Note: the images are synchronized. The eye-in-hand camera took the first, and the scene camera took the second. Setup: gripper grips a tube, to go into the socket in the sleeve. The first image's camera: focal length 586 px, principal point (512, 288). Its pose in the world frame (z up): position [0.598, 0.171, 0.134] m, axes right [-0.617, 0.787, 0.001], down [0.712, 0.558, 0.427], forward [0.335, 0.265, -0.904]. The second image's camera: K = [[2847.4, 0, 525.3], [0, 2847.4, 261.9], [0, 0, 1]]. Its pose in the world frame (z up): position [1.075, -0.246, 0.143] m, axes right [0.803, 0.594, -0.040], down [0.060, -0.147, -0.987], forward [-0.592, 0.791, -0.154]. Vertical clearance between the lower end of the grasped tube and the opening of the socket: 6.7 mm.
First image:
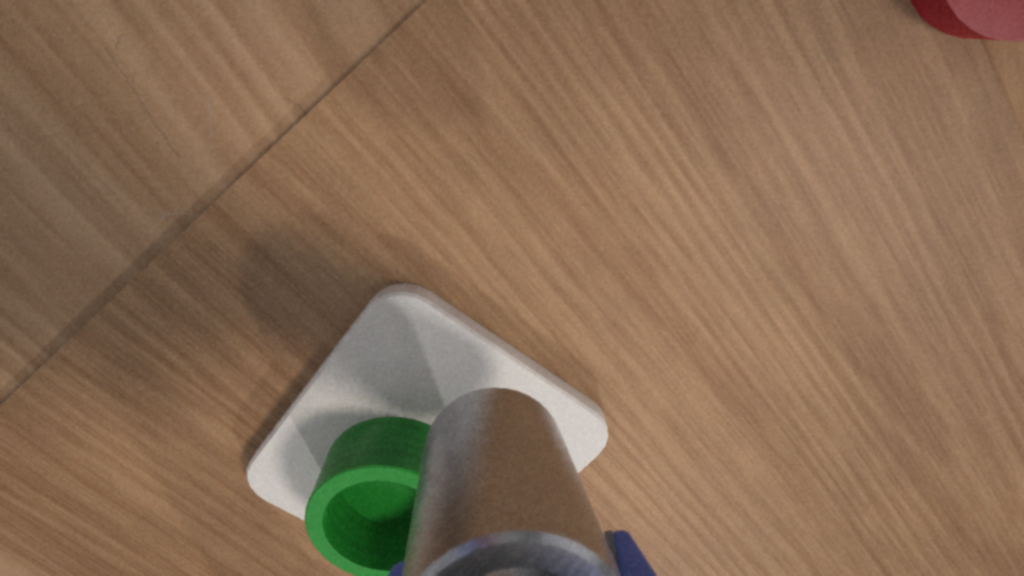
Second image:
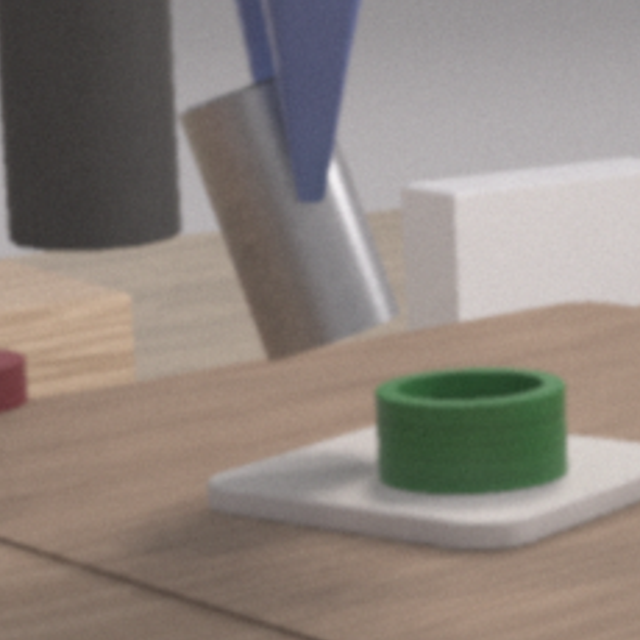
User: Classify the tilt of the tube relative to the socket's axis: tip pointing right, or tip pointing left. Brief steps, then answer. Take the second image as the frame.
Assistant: Tip at (334, 336)
50 mm back along its center line: (256, 122)
If it were straight, that would be at (322, 110)
The difference has a component of 67.6 px left
At about 4.59 px/mm, that's 67.6 / 4.59 = 14.7 mm
Its rear end leans asin(14.7 / 50) = 17° that way, so its tip points right
=> right
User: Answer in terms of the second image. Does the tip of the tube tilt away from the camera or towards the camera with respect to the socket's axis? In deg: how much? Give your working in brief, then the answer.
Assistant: If it were straight, the tube would be seen about 80° from end-on
It's seen about 85° from end-on
Its rear end leans 85 - 80 = 5° away from the camera, so its tip points towards the camera
=> towards, 5°
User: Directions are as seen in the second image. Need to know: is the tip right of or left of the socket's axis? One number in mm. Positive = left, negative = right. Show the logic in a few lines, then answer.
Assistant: Tip at (334, 336), socket at (469, 385)
Gap along the axis ≈ 6.7 mm
Pushed straight in, it lands at (335, 366)
Its miss has a component of 132.9 px left
Scale that way ≈ 4.63 px/mm
Offset = 132.9 / 4.63 = 28.7 mm
=> 28.7
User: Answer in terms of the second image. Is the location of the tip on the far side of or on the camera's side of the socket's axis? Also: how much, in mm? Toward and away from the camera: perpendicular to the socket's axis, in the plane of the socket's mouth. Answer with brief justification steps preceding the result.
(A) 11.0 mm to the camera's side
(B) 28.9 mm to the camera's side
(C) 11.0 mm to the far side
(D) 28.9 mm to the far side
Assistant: The second image: tip at (334, 336), socket at (469, 385)
The first image: tip at (494, 455), socket at (384, 527)
Let g be the gap along the axis, d the offset away from the second image's camera, and s the offset to the right in the second image
s ≈ -28.7 mm
In the second image it looks 12.1 mm out along the axis: 0.98 g + 0.2 d = 12.1
In the first image it looks 19.7 mm across the axis (right is positive): 0.96 d + 0.28 s = 19.7
Solving: g = 6.5 mm, d = 28.9 mm
=> D
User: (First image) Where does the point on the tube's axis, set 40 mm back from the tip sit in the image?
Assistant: (506, 563)
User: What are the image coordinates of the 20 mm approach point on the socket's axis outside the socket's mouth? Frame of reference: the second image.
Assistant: (465, 292)
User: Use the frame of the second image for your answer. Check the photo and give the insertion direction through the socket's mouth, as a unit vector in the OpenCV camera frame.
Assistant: [0.04, 0.99, 0.15]
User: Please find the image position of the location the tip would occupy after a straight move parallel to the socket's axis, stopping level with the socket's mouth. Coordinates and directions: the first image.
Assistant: (494, 435)
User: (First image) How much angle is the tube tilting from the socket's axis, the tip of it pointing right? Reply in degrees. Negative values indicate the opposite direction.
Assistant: -1
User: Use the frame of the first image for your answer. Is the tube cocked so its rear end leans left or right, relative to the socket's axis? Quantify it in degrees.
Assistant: right, 1°
